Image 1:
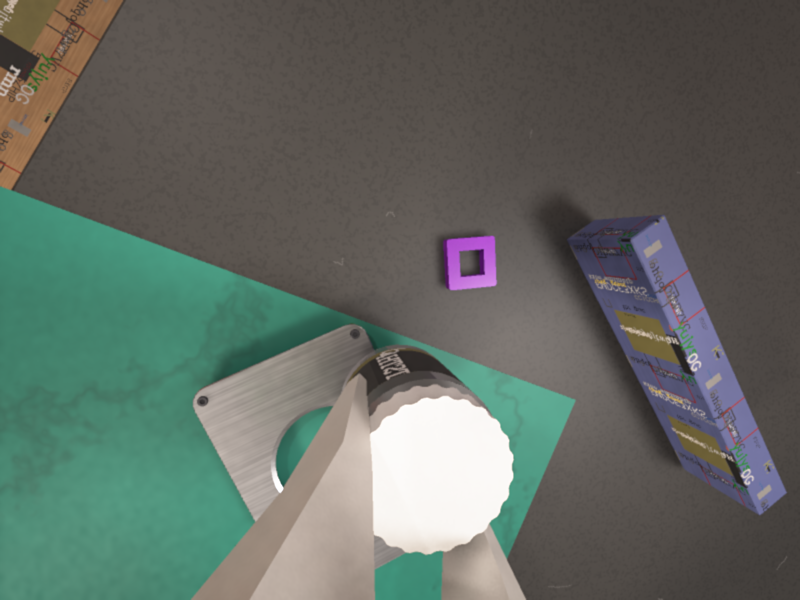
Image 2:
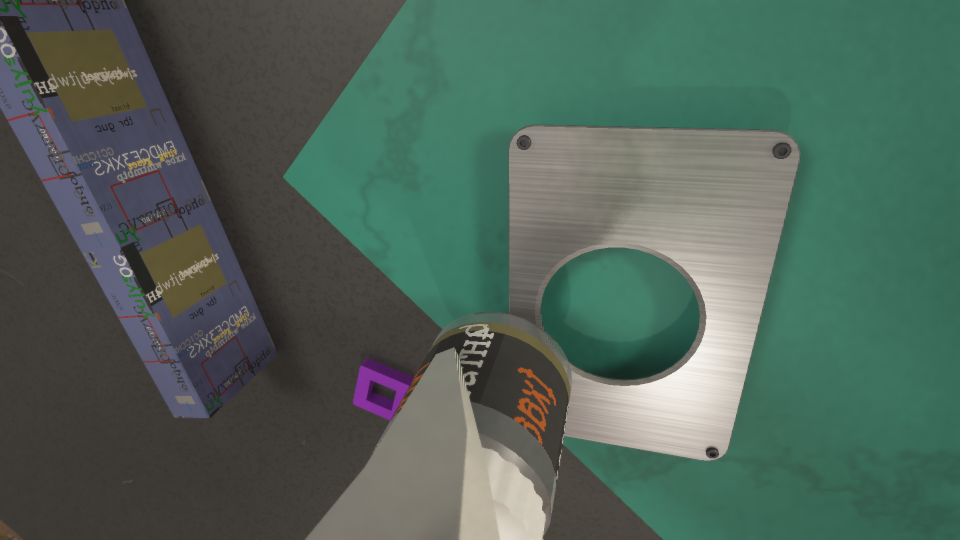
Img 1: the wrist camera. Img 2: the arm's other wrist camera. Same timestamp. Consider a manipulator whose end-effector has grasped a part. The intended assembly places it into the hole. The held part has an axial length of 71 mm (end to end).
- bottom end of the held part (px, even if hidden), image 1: [397, 399]
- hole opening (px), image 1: [333, 459]
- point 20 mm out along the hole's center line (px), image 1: [336, 481]
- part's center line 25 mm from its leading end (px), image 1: [407, 419]
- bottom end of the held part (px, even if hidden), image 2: [500, 368]
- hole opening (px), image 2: [616, 319]
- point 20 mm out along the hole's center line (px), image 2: [613, 350]
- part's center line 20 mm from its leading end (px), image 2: [488, 405]
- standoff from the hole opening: 13 mm
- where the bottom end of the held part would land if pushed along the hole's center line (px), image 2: [508, 350]
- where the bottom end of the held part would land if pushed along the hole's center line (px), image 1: [392, 390]

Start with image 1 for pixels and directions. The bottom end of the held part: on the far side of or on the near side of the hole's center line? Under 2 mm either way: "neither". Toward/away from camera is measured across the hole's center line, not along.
near side

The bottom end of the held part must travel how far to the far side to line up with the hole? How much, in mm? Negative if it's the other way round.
25

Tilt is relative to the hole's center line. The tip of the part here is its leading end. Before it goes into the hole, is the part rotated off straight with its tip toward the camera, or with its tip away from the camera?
It's rotated with its tip away from the camera.

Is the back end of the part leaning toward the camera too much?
Yes
